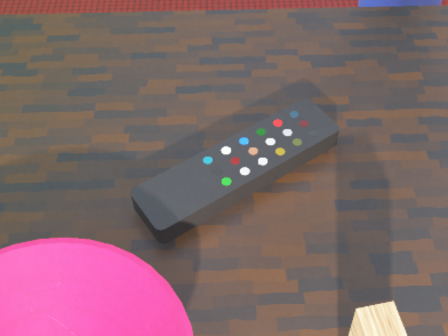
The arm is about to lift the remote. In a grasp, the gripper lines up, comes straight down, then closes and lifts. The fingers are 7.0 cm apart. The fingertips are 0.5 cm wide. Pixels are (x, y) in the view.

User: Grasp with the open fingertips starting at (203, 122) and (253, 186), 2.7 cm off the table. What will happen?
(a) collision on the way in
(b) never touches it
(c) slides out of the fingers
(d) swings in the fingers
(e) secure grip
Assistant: b
